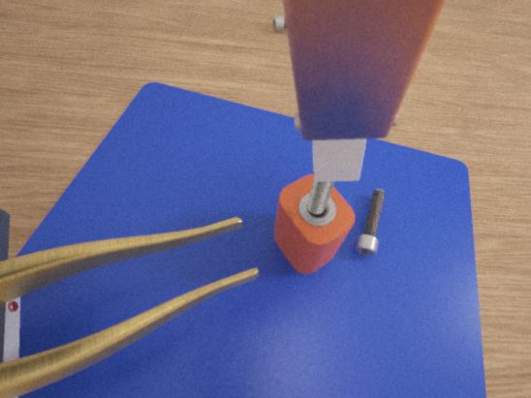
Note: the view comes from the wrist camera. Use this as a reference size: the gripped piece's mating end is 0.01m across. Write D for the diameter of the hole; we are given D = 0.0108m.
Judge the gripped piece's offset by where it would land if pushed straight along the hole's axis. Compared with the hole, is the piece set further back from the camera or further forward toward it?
Further forward

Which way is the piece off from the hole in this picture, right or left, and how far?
Left, 1.2 mm

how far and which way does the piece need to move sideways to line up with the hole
1.2 mm right

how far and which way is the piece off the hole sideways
1.2 mm left
